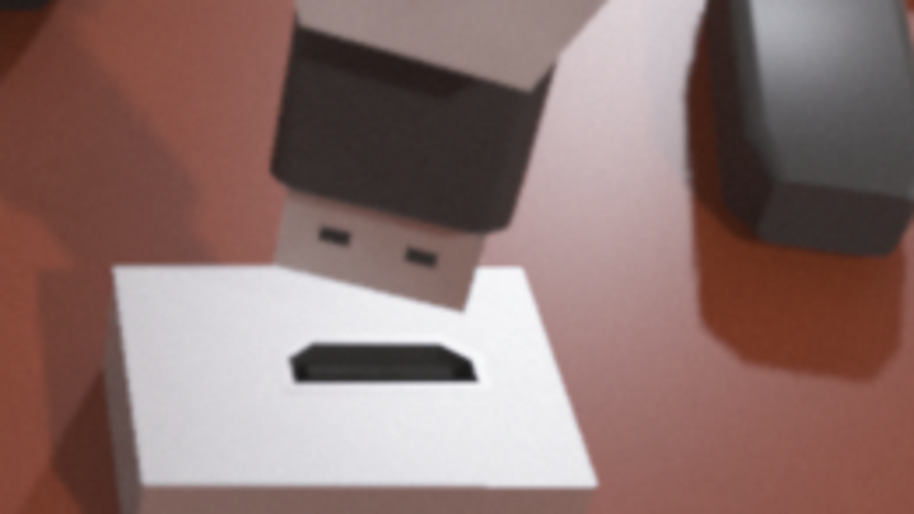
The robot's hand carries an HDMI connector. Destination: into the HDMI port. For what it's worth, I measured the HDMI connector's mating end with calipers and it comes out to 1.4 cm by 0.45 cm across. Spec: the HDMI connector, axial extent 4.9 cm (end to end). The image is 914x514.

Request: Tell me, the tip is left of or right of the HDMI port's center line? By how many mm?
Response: left, 2.0 mm
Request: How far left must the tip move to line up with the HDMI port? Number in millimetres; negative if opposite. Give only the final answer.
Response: -2.0
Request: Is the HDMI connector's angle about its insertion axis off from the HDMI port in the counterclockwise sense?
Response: No.
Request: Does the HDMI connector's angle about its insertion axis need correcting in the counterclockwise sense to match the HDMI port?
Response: Yes.
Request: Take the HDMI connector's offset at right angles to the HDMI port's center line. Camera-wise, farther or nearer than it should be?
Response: Nearer
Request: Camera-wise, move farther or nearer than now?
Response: Farther
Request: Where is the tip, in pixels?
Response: (374, 274)
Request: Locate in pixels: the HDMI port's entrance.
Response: (381, 363)
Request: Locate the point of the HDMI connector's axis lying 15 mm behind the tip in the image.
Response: (412, 104)
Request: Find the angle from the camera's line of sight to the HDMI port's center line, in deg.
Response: 49 degrees
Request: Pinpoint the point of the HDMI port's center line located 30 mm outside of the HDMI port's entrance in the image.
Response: (459, 35)
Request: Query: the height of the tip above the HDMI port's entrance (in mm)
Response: 11.6 mm
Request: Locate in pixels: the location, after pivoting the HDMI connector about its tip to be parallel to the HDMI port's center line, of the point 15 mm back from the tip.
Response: (412, 104)
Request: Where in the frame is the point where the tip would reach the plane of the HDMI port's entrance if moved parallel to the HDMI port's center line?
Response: (348, 391)
